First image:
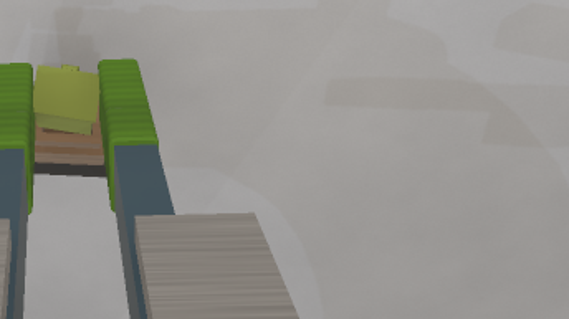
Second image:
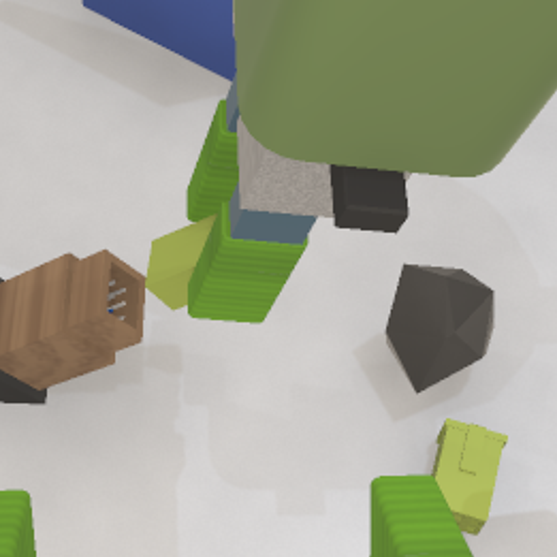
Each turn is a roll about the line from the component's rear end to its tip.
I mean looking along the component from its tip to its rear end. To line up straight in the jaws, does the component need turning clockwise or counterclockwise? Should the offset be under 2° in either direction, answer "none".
clockwise
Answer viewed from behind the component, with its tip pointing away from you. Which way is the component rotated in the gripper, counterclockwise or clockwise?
clockwise
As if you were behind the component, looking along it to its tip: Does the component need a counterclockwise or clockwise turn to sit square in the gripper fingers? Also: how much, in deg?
counterclockwise, 11°
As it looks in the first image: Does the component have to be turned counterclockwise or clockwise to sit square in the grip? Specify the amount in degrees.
counterclockwise, 11°
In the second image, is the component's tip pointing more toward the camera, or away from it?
away
